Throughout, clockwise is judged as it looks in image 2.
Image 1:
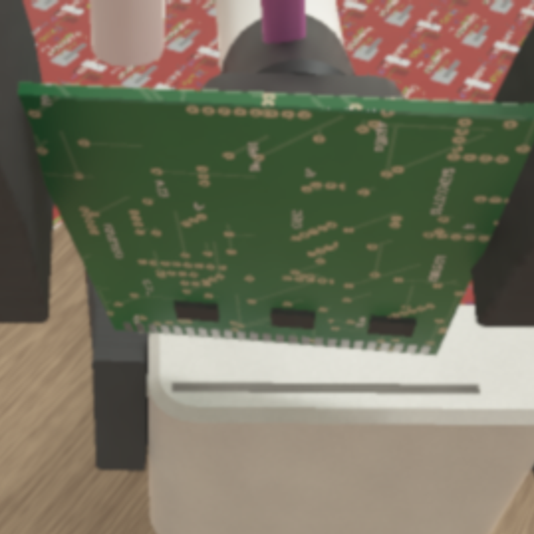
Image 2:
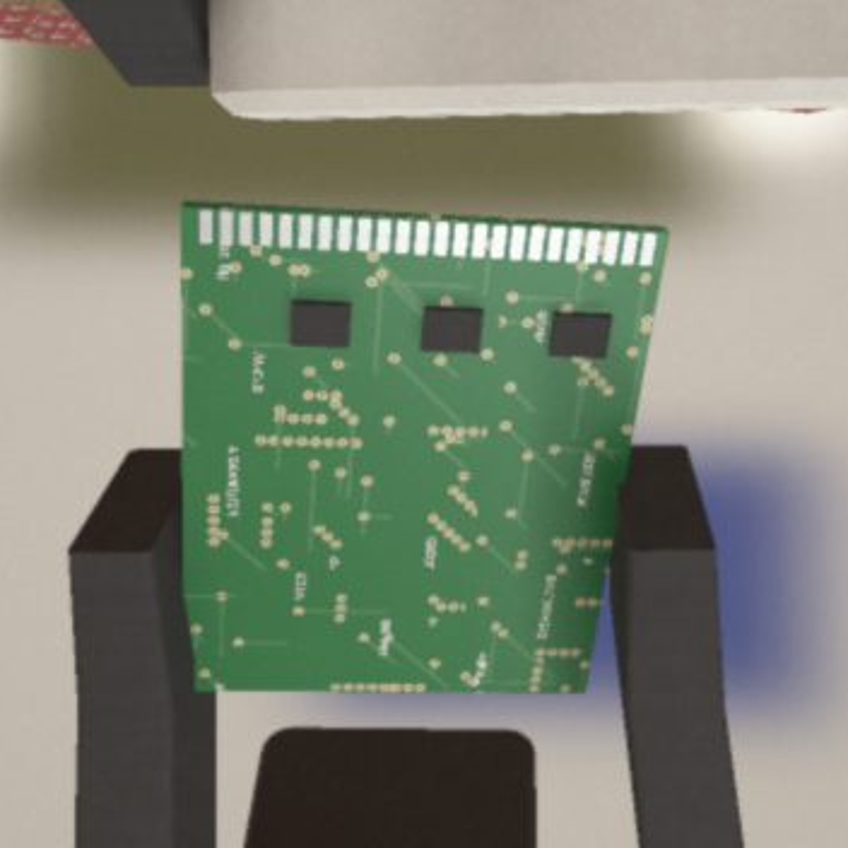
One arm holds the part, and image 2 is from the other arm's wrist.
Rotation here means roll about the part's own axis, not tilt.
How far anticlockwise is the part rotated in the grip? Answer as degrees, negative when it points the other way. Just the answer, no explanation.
7
